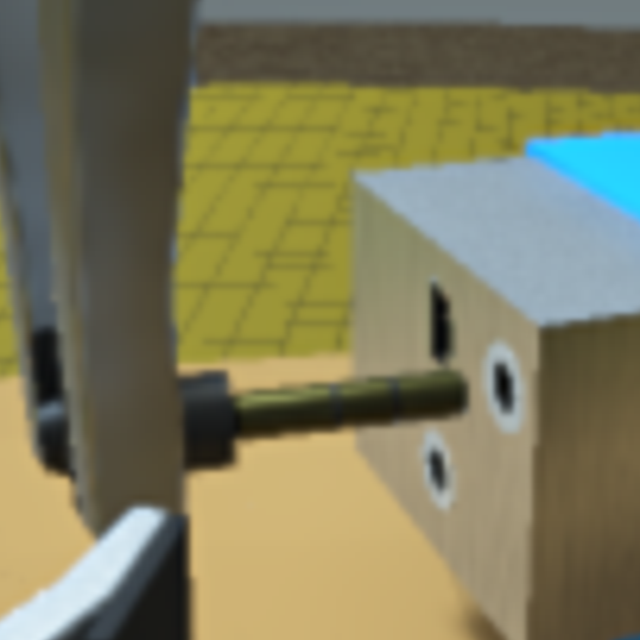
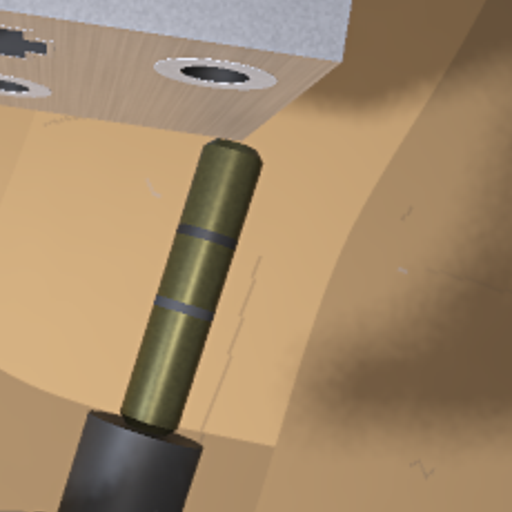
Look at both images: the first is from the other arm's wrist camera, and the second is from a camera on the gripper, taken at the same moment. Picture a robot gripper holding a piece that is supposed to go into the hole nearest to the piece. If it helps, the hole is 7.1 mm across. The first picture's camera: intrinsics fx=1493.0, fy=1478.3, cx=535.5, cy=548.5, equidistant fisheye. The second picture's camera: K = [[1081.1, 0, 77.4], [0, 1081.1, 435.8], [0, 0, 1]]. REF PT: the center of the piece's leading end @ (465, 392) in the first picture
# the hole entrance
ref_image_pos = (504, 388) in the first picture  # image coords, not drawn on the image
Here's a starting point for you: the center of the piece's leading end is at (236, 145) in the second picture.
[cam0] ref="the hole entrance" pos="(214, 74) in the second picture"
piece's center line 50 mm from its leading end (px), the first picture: (72, 437)
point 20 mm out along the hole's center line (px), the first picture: (360, 411)
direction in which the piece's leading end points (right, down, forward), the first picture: [0.96, -0.13, 0.25]
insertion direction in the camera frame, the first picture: [0.90, -0.19, 0.38]
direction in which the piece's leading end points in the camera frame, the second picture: [0.29, -0.95, -0.13]
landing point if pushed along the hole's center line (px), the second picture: (247, 75)
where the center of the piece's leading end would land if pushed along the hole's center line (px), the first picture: (513, 384)

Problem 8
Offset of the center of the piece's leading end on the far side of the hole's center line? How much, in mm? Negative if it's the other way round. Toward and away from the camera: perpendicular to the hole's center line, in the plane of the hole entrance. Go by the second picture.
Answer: -1

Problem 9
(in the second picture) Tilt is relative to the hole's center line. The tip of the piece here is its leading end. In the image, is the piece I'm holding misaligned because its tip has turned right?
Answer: Yes
